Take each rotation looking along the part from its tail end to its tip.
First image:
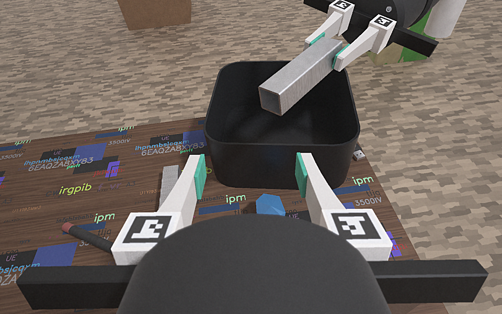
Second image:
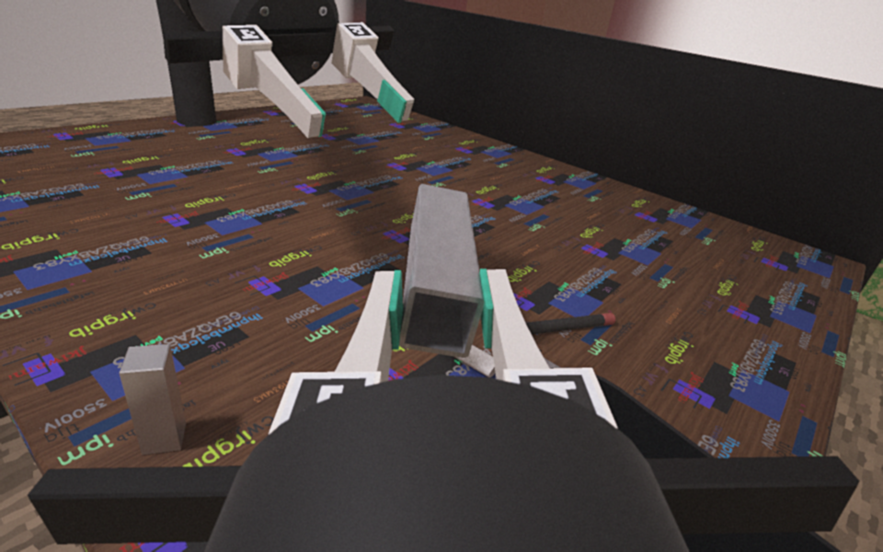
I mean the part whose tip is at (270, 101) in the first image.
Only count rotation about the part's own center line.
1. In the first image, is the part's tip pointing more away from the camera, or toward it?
Toward
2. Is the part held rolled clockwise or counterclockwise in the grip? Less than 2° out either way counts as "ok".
Clockwise
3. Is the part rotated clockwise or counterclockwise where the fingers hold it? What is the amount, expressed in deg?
12.7° clockwise
